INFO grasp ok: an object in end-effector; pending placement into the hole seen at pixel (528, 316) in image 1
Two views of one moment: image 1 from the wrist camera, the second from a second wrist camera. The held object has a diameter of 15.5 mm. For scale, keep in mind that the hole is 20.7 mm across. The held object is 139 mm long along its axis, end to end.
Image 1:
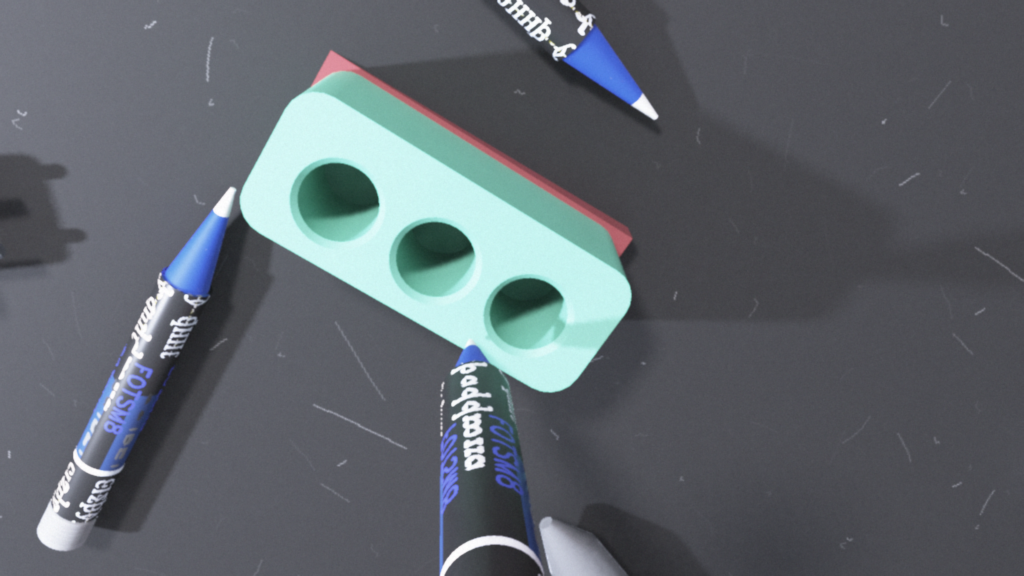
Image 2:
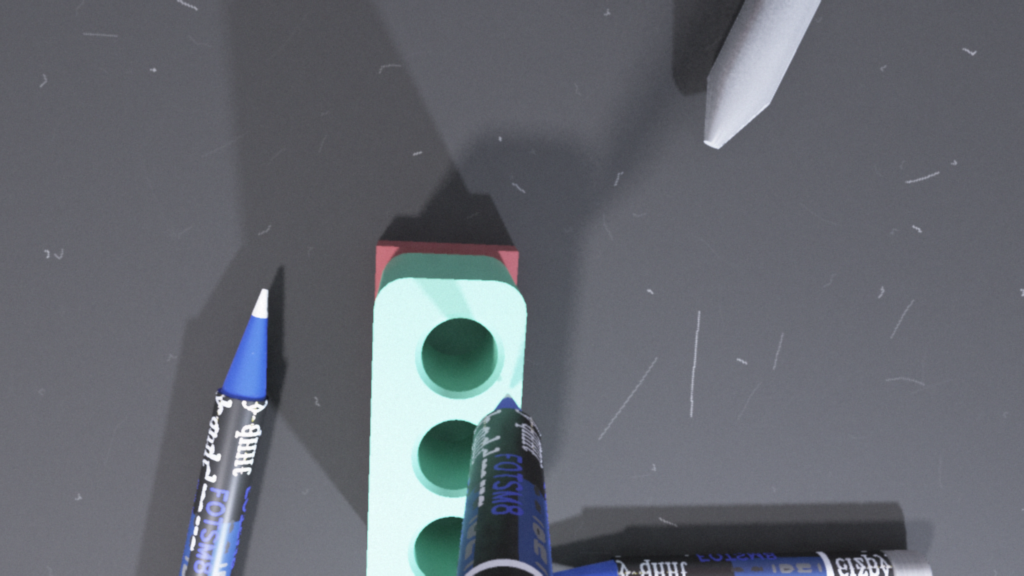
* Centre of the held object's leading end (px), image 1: [471, 341]
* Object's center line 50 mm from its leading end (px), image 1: [478, 426]
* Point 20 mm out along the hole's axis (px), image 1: [530, 349]
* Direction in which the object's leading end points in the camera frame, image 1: [-0.07, -0.29, 0.96]
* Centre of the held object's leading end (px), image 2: [507, 395]
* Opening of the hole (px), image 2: [460, 356]
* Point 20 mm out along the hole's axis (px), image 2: [463, 380]
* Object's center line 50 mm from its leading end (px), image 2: [506, 469]
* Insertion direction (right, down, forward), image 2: [-0.10, -0.20, 0.97]
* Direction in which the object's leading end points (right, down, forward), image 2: [0.01, -0.18, 0.98]
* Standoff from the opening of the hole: 2.9 mm
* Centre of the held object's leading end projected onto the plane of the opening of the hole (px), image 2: [506, 392]
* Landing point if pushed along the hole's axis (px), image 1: [471, 337]

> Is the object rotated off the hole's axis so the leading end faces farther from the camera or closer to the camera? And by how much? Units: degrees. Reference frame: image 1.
Farther, 5 deg

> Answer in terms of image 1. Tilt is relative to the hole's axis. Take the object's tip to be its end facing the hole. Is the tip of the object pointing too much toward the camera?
No

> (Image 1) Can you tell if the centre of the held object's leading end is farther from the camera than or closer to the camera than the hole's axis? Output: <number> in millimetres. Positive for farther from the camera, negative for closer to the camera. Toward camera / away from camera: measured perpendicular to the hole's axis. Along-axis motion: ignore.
6.2

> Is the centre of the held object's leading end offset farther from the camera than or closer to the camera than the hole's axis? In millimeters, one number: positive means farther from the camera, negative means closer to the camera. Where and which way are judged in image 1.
6.2

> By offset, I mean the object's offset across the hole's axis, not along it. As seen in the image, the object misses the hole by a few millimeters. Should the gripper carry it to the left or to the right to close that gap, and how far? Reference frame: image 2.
To the left, 10.1 mm

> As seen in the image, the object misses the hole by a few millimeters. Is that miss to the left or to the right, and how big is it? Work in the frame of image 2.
To the right, 10.1 mm

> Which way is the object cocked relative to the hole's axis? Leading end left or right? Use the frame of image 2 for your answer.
Right

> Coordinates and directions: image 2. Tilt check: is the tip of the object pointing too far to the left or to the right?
right

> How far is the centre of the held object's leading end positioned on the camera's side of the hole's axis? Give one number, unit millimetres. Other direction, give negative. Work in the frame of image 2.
-12.7
